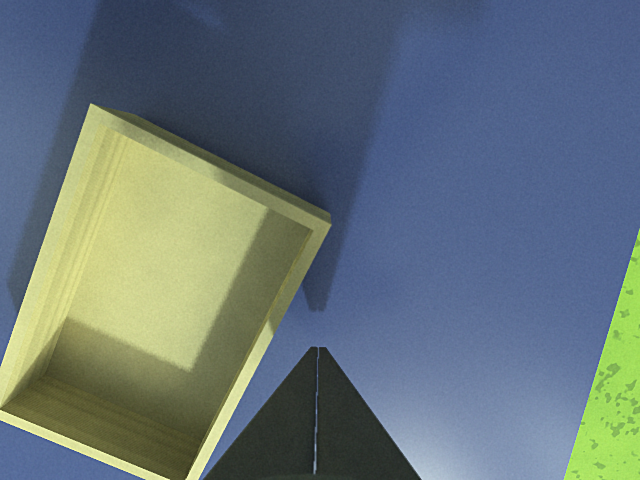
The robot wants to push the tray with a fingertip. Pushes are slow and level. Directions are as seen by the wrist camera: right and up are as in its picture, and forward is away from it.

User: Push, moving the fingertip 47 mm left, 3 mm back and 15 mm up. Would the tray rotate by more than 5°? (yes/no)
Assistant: no
